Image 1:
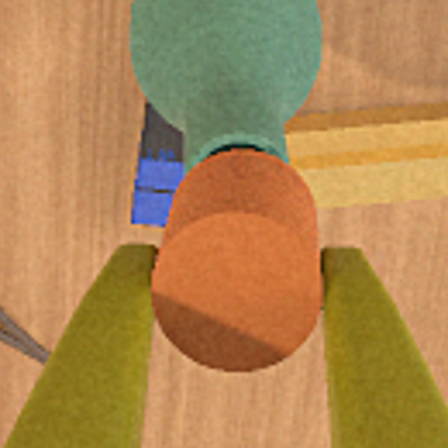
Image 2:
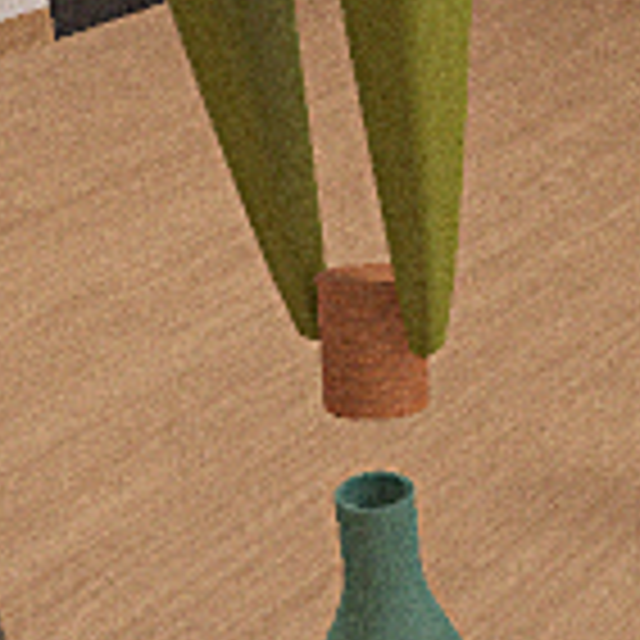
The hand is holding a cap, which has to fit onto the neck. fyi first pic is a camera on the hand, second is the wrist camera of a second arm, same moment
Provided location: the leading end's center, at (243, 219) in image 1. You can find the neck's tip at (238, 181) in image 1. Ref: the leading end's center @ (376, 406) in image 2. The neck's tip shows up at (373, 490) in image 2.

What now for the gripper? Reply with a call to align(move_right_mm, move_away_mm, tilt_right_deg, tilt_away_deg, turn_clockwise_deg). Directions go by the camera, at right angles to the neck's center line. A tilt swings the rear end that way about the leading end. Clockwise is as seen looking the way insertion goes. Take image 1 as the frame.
align(-0.2, 3.7, 4, 12, 0)
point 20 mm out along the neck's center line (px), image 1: (244, 254)
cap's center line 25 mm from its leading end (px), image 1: (236, 292)
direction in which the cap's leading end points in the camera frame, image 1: [0.04, -0.23, 0.97]
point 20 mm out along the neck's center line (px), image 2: (364, 400)
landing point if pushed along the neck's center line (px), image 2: (384, 481)
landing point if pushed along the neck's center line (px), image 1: (238, 159)
